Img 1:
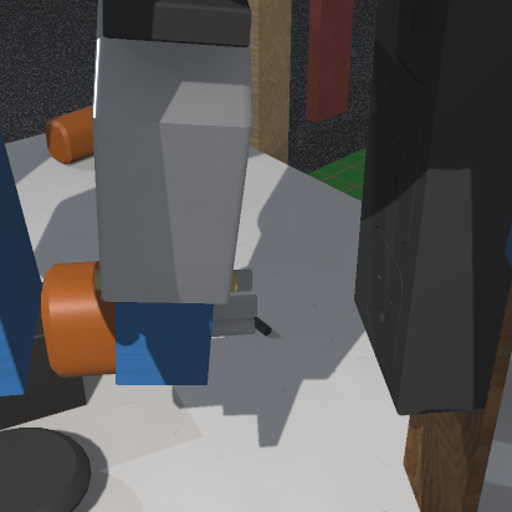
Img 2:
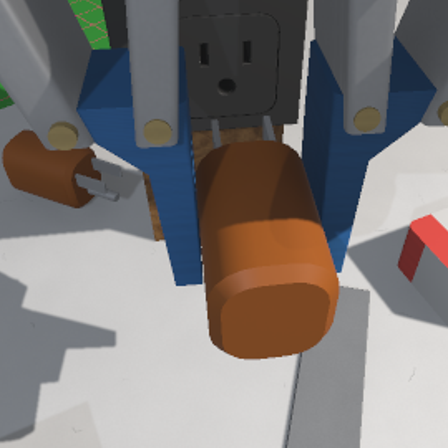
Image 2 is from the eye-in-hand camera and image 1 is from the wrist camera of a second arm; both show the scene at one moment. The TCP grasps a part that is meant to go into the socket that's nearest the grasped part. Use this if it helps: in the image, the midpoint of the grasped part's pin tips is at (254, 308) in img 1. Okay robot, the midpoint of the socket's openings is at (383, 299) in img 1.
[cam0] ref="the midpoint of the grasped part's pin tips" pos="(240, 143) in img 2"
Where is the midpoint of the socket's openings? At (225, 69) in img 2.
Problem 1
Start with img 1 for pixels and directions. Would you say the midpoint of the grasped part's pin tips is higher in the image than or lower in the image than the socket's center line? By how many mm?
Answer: 0 mm
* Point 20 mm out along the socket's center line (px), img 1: (313, 304)
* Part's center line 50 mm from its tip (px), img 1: (67, 320)
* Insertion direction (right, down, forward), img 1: [0.99, -0.06, 0.13]
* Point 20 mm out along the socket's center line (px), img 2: (233, 107)
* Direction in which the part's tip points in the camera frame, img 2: [-0.13, -0.72, 0.68]
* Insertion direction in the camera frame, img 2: [-0.13, -0.72, 0.68]
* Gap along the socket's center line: 36 mm
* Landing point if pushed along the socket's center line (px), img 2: (226, 69)
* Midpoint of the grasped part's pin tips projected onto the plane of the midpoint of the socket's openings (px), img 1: (383, 299)
